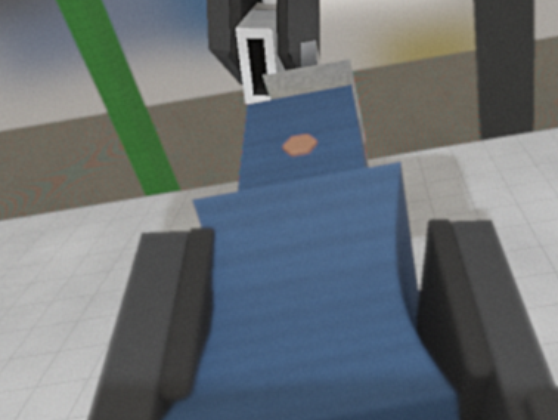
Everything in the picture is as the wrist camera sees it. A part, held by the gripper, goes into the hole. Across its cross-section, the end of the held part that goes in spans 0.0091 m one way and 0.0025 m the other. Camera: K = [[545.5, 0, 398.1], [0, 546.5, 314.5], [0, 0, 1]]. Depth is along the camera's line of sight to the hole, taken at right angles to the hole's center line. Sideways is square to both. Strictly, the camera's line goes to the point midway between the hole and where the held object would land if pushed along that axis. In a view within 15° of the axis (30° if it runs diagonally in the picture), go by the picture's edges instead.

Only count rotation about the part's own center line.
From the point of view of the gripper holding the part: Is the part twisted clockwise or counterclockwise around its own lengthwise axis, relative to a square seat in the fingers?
counterclockwise
